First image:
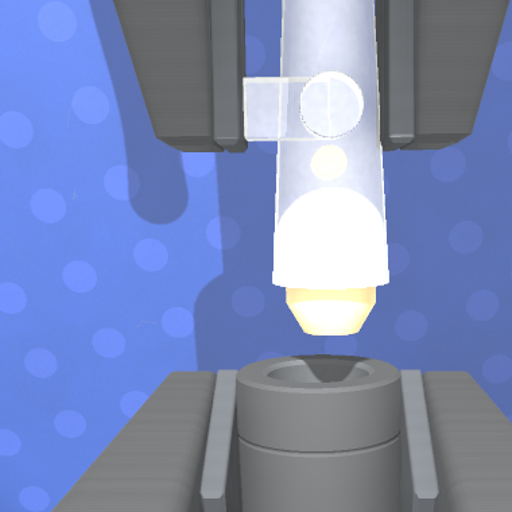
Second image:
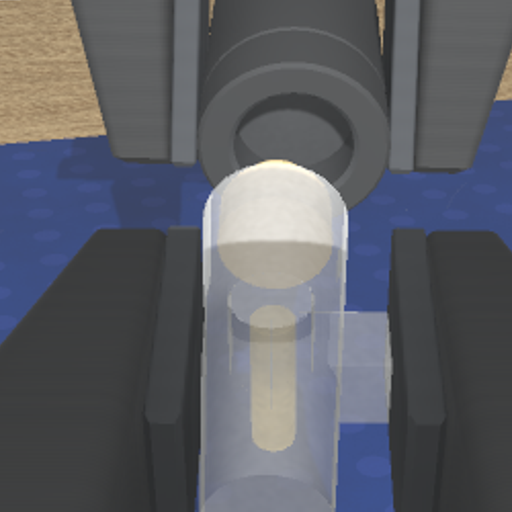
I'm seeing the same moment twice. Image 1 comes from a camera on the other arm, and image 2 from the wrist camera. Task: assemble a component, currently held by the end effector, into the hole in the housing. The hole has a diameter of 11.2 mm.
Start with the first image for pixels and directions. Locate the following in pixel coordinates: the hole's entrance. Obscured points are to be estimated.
(318, 370)

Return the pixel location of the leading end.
(331, 330)

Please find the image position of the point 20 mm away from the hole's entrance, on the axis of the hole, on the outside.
(315, 183)

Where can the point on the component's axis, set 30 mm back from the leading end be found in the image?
(328, 45)

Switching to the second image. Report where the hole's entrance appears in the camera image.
(293, 149)

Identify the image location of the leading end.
(276, 187)

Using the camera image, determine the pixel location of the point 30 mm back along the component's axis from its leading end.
(269, 427)

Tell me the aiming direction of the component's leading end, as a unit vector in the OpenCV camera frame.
[0.00, -0.55, 0.84]

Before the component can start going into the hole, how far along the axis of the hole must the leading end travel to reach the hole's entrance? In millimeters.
4.1 mm

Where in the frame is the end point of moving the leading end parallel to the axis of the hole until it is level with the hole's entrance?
(277, 162)

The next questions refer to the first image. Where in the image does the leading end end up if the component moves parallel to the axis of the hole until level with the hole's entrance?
(331, 366)

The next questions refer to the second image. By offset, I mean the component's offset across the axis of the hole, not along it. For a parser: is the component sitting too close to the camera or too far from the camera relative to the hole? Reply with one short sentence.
It is too far from the camera.

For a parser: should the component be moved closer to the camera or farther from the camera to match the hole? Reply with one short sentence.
It should be moved closer to the camera.

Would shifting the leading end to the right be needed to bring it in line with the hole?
yes

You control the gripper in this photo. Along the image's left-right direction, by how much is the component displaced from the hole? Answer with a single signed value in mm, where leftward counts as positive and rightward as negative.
+1.5 mm

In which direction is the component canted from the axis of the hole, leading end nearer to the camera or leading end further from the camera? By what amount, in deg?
0°

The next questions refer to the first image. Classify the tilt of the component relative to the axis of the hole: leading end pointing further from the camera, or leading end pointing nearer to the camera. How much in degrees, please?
0°
